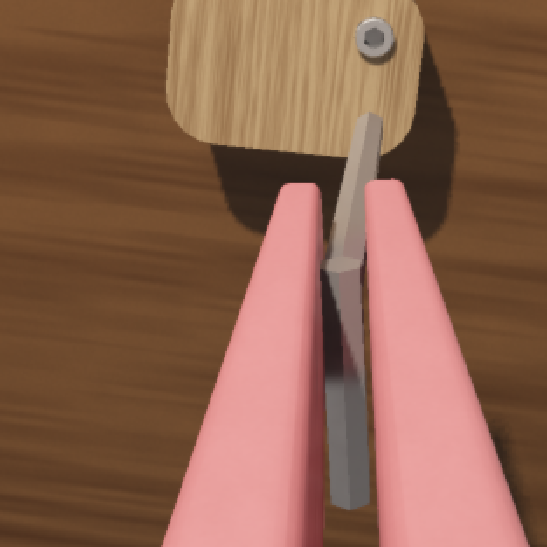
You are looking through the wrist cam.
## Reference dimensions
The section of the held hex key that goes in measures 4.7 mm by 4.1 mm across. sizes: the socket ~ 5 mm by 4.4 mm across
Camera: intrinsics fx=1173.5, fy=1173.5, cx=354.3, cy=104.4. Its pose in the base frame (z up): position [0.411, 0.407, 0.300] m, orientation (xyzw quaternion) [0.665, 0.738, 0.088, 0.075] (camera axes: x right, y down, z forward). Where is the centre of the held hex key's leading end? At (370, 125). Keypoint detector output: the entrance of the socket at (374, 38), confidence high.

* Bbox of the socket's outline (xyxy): [363, 27, 384, 49]
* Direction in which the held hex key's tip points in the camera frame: [0.06, -0.22, 0.97]
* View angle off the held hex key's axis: 14.1°

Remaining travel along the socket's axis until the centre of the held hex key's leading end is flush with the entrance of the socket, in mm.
Unclear when looking along the axis: about 64 to 90 mm. A look from the side would help.
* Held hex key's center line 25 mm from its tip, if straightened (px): (373, 170)
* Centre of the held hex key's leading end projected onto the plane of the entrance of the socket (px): (363, 43)

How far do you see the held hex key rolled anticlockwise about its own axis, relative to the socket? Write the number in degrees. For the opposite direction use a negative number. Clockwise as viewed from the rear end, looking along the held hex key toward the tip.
+8.5

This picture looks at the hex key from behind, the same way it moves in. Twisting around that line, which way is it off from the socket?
Counterclockwise.

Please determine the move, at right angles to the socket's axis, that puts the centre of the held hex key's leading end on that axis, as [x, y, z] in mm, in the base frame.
[-1.4, 2.2, 0.0]

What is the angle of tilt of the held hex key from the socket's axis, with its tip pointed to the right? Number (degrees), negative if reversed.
+3.6

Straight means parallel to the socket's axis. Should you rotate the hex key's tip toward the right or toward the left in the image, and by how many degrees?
Toward the left, 3.6°

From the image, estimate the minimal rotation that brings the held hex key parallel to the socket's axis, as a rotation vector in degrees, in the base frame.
[-4, 0, 0]

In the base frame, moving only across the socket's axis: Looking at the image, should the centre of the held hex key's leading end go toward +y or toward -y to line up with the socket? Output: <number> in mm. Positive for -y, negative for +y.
-2.2

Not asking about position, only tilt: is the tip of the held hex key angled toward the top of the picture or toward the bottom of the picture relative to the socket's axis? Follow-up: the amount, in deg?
0.4° down

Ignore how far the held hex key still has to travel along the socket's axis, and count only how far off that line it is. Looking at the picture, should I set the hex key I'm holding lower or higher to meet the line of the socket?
higher

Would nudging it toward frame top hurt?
No
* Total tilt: 3.6°
